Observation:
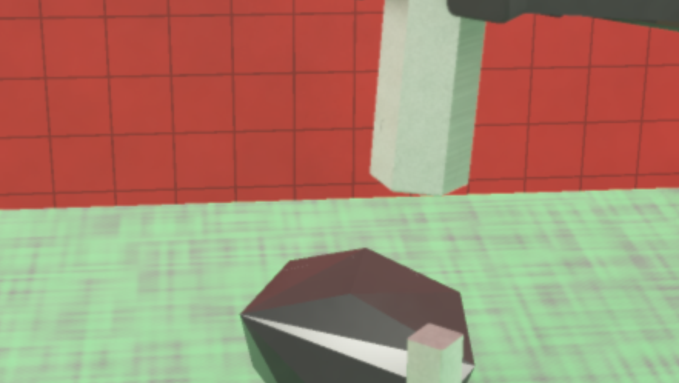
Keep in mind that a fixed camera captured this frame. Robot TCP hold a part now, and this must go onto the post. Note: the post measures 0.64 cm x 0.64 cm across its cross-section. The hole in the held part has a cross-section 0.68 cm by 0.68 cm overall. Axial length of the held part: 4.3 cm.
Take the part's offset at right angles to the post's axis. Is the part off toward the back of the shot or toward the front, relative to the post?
Toward the front
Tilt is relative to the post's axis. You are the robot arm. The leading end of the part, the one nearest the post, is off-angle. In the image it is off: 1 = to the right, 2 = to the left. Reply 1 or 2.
2
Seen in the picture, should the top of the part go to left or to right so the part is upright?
left
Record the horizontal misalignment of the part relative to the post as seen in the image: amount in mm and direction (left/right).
3 mm left
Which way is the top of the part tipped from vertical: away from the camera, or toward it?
away
